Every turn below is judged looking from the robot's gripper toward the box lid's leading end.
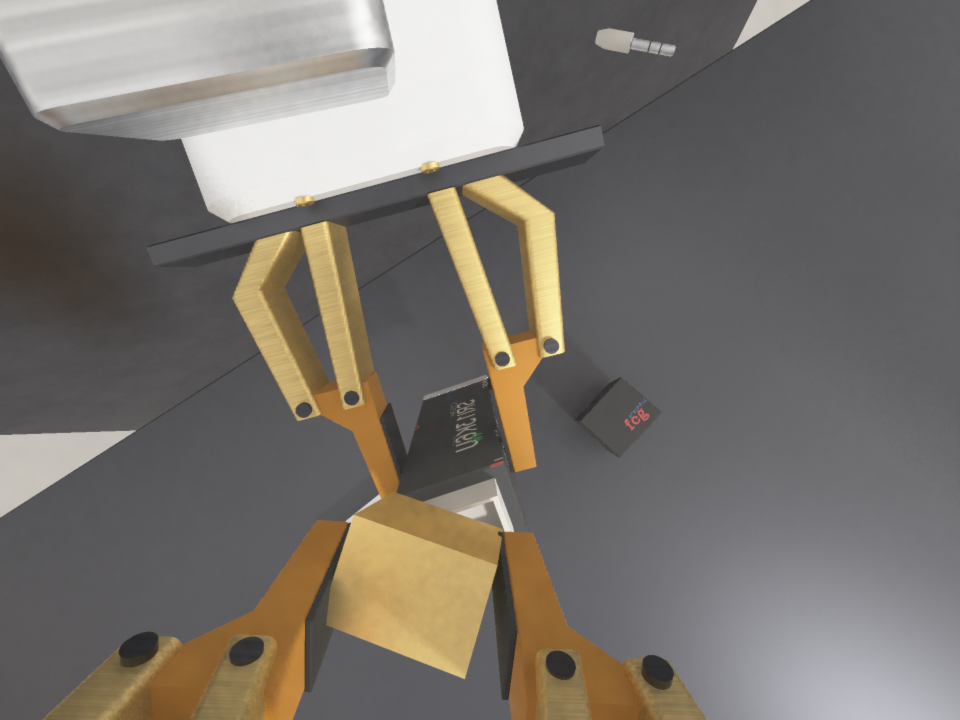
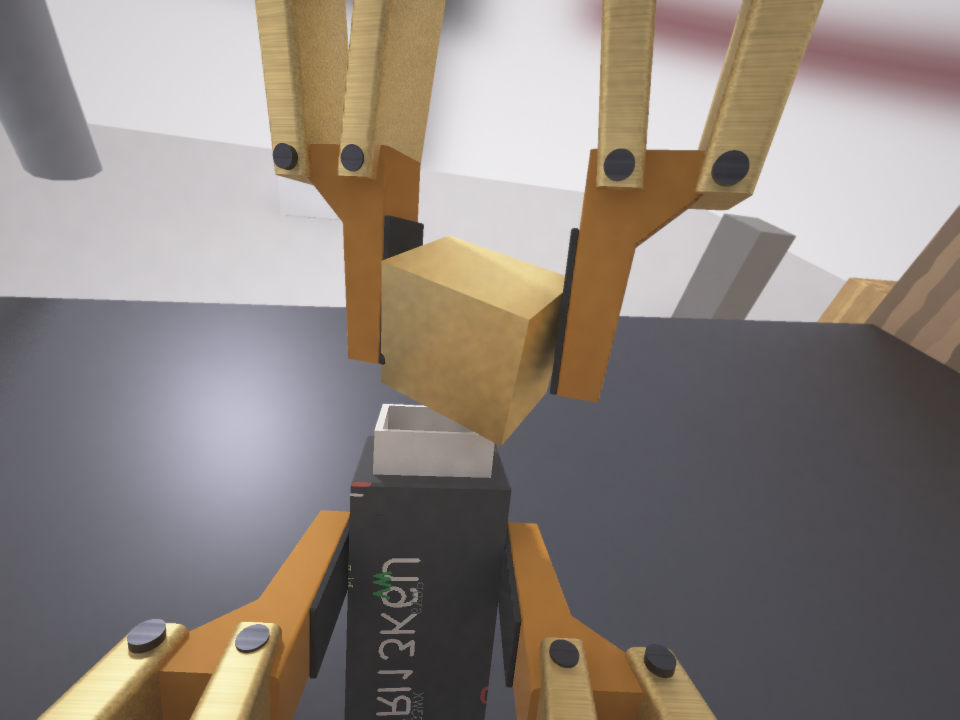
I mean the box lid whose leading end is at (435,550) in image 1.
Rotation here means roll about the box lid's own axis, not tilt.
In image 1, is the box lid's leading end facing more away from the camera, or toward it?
Away
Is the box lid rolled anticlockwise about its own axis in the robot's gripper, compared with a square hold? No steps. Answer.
No
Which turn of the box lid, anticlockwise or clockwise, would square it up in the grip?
Anticlockwise
